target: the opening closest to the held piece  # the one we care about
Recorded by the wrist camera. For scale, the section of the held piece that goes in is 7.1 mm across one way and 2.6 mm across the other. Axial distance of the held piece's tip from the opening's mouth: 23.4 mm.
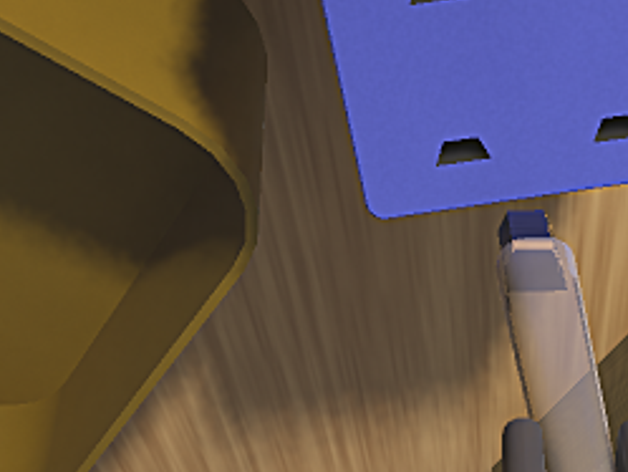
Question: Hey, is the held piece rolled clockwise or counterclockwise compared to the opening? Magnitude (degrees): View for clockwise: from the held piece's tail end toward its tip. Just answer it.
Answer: 7° clockwise
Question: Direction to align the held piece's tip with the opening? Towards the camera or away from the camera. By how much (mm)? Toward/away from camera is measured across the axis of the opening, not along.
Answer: 1.4 mm towards
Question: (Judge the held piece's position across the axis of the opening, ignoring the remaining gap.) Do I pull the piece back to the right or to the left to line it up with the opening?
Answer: left
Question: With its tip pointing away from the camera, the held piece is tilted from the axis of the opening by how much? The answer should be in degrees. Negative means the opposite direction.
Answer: 1
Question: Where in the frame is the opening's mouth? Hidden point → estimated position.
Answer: (462, 150)
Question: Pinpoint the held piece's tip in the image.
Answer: (524, 219)
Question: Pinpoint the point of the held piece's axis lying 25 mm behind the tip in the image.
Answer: (544, 313)
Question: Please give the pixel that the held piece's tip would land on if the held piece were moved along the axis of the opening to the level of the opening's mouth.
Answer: (510, 151)
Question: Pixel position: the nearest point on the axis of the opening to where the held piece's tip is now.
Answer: (470, 218)
